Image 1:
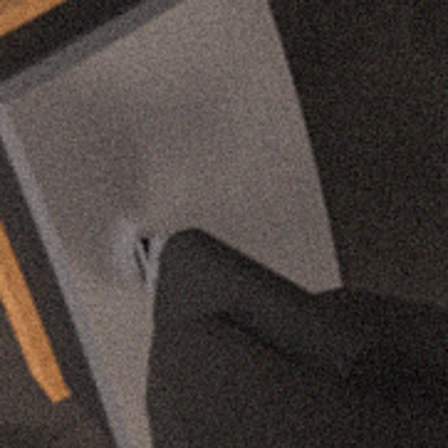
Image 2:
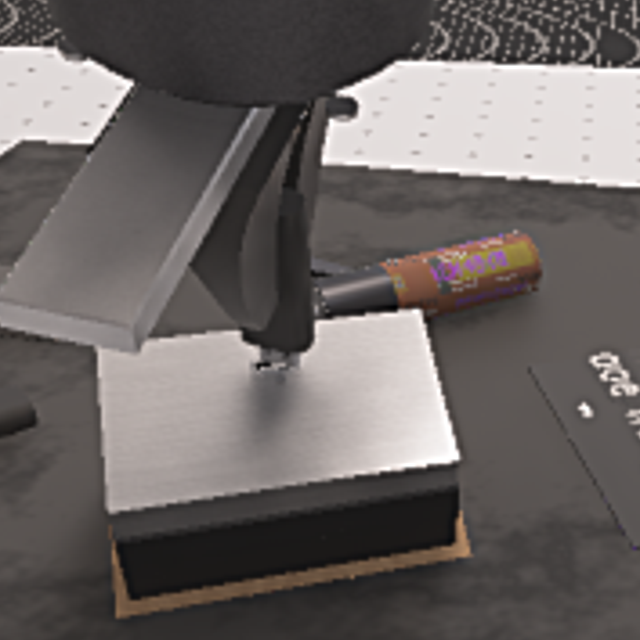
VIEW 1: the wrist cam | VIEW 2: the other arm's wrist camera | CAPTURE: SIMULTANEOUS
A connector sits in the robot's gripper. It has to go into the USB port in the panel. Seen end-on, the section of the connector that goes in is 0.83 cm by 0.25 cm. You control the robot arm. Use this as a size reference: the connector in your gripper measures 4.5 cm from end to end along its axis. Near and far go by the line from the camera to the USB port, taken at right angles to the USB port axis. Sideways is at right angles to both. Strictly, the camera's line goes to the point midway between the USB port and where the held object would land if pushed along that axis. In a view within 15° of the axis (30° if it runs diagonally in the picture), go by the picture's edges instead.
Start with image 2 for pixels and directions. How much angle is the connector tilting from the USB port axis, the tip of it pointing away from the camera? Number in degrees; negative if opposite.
-1

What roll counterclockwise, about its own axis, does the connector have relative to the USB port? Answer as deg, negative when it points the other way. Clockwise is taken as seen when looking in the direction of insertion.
-26

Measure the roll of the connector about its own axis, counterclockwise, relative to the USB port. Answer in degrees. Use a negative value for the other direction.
-26

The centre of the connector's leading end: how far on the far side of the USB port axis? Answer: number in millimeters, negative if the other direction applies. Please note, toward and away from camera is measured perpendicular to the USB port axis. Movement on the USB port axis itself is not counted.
-0.5

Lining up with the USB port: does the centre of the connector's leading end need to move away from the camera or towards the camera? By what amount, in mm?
Away, 0.5 mm

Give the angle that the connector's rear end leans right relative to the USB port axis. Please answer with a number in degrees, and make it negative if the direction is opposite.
0
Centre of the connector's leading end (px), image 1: (154, 262)
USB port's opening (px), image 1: (147, 264)
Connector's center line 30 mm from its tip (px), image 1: (278, 350)
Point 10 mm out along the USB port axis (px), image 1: (183, 289)
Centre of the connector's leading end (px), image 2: (280, 360)
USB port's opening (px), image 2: (277, 363)
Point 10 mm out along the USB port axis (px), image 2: (274, 331)
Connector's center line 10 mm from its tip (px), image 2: (277, 327)
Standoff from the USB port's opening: 1.6 mm
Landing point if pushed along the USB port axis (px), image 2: (280, 365)
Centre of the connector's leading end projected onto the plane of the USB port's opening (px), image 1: (149, 259)
